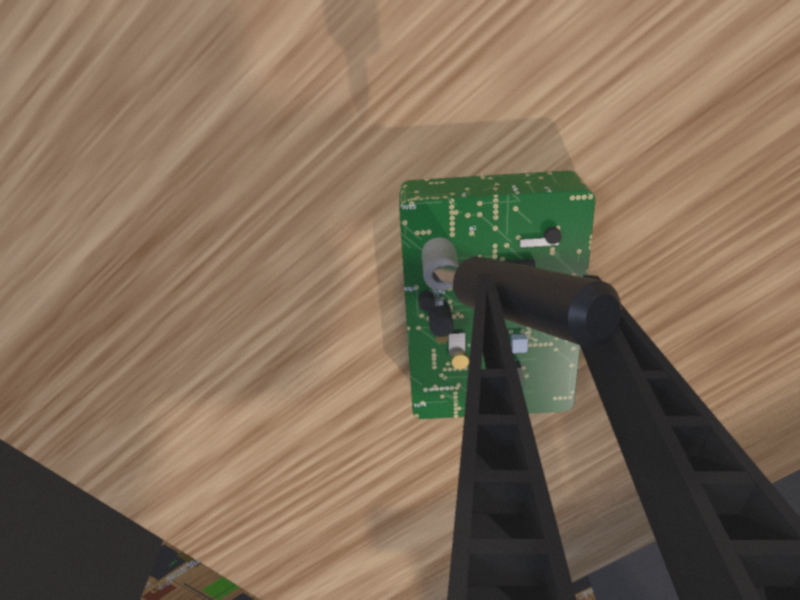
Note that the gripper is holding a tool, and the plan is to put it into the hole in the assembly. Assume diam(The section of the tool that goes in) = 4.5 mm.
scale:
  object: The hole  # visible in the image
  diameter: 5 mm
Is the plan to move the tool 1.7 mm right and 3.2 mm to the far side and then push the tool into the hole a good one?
Not yet. Swing the tool's back end 27° left and 15° to the far side, pivoting on its leading end. Then make that move, and slide it straight in.
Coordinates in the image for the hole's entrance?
(442, 275)
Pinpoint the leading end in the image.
(434, 270)
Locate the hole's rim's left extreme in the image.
(432, 276)
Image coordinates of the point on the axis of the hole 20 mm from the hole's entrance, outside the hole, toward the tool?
(447, 315)
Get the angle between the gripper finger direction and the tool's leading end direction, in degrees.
34
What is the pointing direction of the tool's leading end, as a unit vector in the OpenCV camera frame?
[-0.42, -0.16, 0.89]
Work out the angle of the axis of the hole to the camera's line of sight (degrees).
28
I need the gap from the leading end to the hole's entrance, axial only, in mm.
2.7
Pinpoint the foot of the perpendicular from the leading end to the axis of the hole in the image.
(442, 280)
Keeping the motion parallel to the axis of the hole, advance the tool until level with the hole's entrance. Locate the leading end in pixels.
(434, 265)
